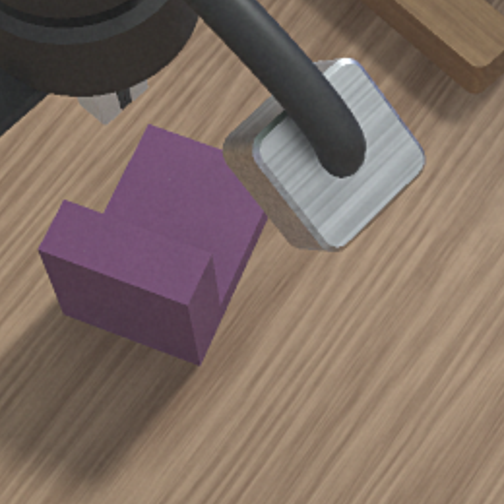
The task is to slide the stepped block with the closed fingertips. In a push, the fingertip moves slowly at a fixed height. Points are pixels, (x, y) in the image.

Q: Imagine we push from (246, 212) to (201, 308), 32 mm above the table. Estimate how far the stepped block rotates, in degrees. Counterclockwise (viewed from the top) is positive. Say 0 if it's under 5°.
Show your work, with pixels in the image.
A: In the image, it goes mostly down.
The center of mass is at (154, 259). Projected to the push's height, it's at (151, 248).
The push's line passes right of the center of mass.
Pushing down, right of the center of mass, turns it clockwise.
Answer: -35
